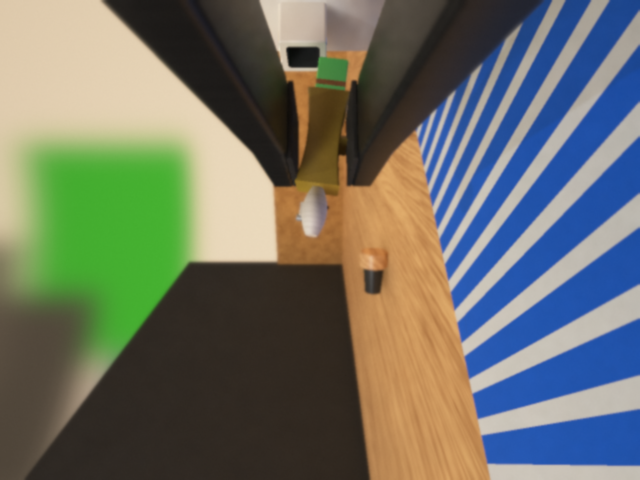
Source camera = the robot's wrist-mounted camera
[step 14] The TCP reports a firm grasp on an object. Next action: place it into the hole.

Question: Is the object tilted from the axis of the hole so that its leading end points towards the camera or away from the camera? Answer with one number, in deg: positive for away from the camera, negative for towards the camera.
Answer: -2
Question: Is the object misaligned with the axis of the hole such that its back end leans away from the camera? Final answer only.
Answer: Yes
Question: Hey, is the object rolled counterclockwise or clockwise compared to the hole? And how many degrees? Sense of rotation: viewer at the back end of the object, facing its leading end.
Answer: 0°
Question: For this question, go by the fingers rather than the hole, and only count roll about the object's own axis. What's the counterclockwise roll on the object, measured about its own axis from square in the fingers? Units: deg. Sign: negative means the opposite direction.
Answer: 0
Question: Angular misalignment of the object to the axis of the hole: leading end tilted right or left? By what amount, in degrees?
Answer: Right, 8°
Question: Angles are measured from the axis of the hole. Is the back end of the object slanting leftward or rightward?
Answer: It slants leftward.
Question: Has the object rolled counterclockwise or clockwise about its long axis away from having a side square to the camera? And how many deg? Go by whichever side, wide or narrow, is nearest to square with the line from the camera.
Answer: Counterclockwise, 3°
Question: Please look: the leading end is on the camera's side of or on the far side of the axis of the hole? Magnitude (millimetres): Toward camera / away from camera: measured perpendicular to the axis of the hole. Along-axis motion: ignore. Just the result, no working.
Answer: Camera's side, 2.3 mm
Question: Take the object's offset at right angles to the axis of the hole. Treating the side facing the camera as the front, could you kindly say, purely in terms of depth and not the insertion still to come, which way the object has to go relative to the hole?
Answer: Toward the back
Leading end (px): (333, 66)
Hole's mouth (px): (303, 57)
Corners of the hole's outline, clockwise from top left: (286, 47), (319, 47), (319, 67), (288, 67)
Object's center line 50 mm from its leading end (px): (315, 204)
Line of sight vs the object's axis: 58°
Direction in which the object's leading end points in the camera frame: [0.13, -0.98, 0.13]
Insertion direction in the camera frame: [-0.01, -0.99, 0.16]
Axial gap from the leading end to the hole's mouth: 5.0 mm
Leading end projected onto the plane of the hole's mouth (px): (333, 53)
